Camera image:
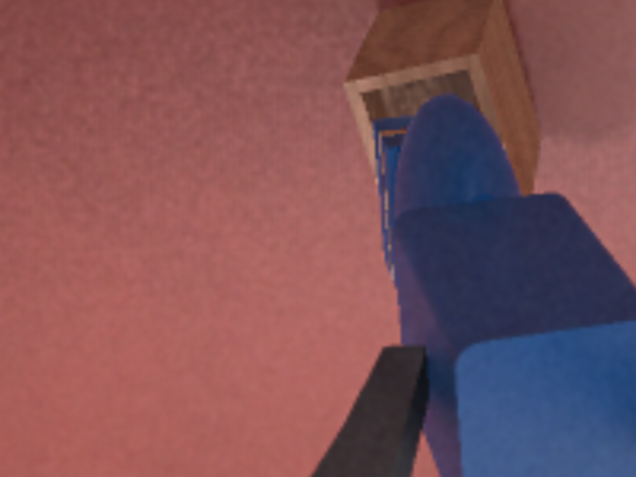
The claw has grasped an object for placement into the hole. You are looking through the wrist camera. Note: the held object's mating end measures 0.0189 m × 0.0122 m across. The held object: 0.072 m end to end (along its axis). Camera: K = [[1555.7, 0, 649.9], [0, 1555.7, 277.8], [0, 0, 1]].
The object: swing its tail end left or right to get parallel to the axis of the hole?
left
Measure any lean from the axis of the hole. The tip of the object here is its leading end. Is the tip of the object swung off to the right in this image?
No.
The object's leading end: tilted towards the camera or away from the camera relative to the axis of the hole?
away
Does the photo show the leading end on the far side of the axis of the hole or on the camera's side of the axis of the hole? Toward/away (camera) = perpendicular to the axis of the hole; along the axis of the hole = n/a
camera's side
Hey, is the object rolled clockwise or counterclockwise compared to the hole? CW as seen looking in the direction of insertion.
clockwise
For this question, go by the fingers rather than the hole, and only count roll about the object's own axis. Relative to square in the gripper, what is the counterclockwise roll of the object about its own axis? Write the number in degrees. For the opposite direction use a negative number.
1
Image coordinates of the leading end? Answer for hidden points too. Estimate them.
(425, 184)
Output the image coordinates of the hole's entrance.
(437, 154)
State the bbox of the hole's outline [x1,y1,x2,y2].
[360, 68, 512, 236]
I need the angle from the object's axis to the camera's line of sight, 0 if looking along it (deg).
21 degrees
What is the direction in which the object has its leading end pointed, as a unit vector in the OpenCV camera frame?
[-0.30, -0.36, 0.88]
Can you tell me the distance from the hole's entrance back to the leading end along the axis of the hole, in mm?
11.5 mm
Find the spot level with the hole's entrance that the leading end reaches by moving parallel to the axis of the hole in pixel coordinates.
(436, 148)
